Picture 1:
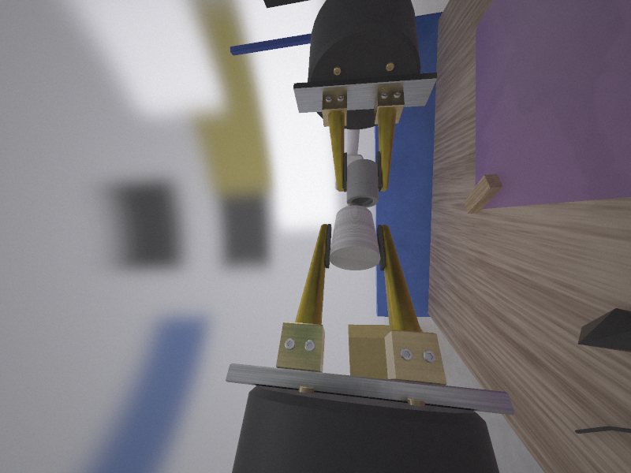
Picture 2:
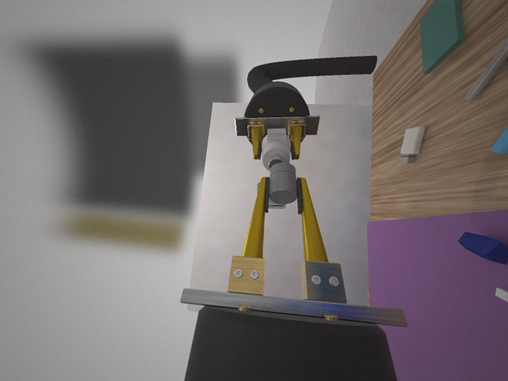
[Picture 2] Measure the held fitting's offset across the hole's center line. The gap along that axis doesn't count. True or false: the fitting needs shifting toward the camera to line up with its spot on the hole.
False
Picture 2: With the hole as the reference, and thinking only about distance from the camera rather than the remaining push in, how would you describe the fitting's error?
Closer to the camera than the target
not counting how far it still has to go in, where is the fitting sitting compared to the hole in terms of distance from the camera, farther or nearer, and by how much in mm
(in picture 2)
nearer, 1.9 mm
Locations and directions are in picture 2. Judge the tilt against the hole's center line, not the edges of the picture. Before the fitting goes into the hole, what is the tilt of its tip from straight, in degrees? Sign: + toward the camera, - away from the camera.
+18°
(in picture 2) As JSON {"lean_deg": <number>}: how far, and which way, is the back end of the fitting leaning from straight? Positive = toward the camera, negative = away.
{"lean_deg": -18}
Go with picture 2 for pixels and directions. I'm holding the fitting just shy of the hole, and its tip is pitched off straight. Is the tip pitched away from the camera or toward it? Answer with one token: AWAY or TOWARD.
TOWARD
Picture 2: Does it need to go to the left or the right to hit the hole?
right
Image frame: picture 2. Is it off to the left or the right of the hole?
left
